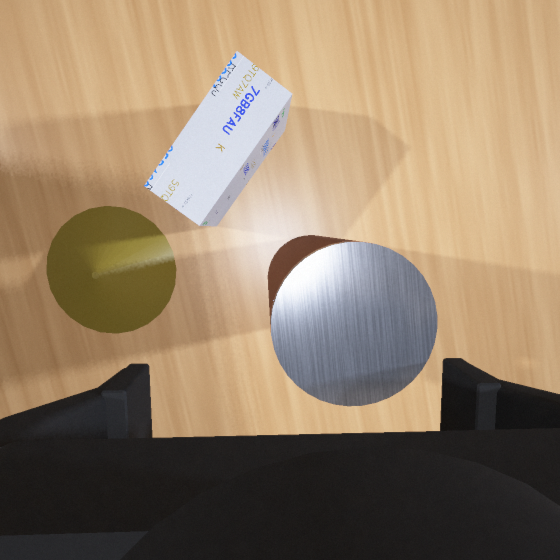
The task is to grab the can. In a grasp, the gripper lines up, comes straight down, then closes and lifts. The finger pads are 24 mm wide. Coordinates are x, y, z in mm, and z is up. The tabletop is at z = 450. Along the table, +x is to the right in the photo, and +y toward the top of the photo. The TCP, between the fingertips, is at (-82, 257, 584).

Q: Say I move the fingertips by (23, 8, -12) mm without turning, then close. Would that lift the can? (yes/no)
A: yes
